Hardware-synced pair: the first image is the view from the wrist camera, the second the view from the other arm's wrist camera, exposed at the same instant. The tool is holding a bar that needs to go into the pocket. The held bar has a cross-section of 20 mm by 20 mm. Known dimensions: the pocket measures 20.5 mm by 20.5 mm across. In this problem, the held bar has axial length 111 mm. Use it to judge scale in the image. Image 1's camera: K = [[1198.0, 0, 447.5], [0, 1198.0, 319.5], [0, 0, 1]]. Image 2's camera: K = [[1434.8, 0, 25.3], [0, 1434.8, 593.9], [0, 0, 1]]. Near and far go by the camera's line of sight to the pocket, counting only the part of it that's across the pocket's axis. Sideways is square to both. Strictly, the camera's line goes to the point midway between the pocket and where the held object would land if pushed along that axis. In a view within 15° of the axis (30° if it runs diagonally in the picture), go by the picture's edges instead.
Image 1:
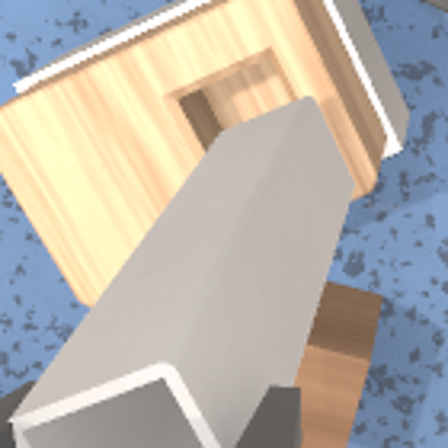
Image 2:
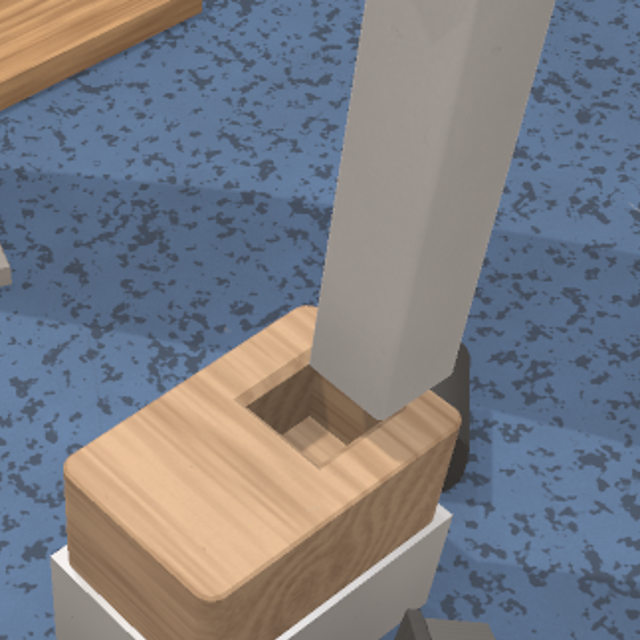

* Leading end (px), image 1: (287, 161)
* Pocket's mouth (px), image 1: (245, 128)
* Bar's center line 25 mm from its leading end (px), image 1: (265, 204)
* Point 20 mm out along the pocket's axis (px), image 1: (225, 156)
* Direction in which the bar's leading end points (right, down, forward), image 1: [0.03, -0.41, 0.91]
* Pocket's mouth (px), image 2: (319, 403)
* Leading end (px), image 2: (380, 366)
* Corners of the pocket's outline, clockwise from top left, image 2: (246, 400), (319, 350), (393, 407), (319, 459)
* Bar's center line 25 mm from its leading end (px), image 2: (401, 270)
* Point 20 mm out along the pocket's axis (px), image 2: (331, 331)
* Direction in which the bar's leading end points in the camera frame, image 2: [0.06, 0.56, 0.83]
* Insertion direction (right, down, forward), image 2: [0.06, 0.57, 0.82]
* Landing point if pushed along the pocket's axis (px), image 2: (372, 405)
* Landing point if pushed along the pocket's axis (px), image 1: (295, 145)
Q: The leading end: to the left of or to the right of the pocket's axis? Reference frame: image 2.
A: Right
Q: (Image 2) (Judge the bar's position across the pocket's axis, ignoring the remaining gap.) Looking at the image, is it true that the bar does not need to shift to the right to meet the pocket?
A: Yes
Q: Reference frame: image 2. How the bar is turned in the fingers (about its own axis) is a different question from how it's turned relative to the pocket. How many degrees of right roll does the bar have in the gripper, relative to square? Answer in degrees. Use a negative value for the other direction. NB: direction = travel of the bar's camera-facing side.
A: 23.6
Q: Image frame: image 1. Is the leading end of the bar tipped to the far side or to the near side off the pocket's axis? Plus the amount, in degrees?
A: 0.7 deg to the near side
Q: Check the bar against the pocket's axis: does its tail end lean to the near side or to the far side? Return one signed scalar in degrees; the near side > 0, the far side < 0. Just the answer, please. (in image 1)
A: -0.7
